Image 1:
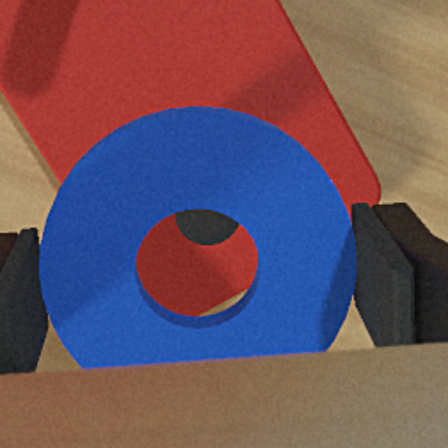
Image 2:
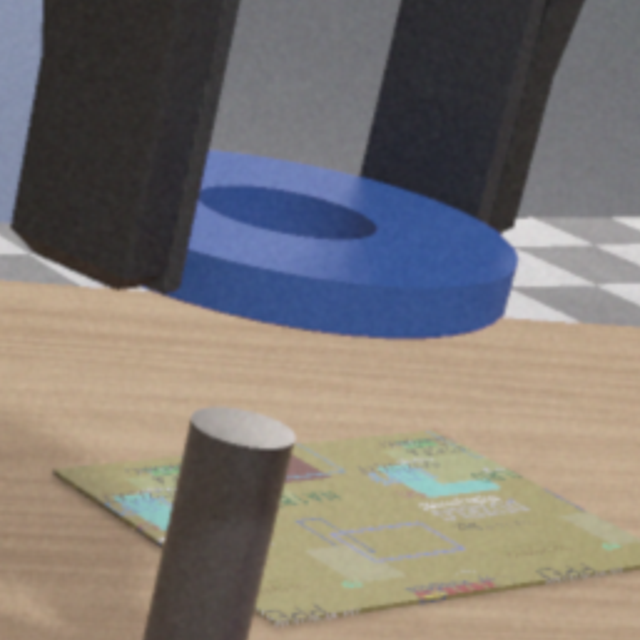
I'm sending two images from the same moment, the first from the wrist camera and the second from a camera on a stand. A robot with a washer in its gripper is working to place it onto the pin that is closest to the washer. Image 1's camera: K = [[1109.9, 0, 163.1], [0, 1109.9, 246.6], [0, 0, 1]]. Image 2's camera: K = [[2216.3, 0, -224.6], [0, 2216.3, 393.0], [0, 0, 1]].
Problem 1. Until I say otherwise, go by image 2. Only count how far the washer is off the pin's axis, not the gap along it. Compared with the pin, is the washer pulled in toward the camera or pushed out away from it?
Pushed out
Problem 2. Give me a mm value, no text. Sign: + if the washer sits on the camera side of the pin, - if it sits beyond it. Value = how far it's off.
-3.2
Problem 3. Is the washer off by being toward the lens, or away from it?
Away from the lens, 3.2 mm.
